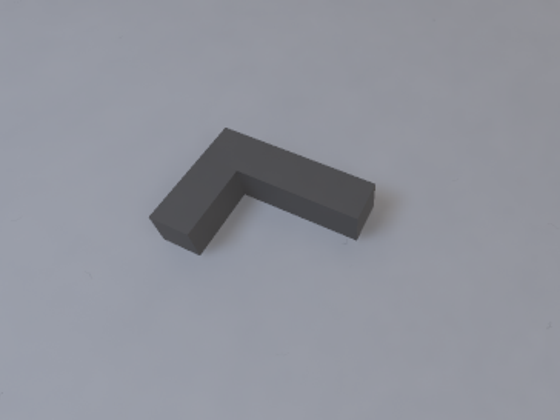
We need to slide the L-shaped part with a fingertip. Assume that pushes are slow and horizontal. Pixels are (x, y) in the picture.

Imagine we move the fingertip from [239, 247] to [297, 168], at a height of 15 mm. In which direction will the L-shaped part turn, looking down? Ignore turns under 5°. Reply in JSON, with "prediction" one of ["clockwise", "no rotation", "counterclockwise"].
{"prediction": "counterclockwise"}
